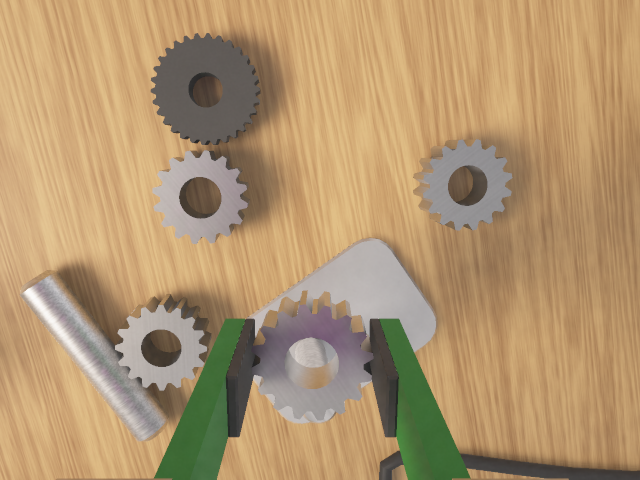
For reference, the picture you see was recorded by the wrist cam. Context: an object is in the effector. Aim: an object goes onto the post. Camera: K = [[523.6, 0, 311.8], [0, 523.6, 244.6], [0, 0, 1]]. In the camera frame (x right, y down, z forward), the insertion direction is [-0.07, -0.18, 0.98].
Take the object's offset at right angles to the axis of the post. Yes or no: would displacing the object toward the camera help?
No

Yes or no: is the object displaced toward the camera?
Yes

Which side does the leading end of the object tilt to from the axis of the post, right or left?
Right

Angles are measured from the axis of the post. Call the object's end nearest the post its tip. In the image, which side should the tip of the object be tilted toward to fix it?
Left

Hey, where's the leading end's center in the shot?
[313, 344]

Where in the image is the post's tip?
[319, 407]

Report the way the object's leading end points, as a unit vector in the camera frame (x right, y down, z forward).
[0.03, -0.18, 0.98]

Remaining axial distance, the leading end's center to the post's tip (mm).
4.0 mm

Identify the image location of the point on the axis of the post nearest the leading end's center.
[320, 414]

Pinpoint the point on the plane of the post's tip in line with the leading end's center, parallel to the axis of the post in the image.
[312, 339]
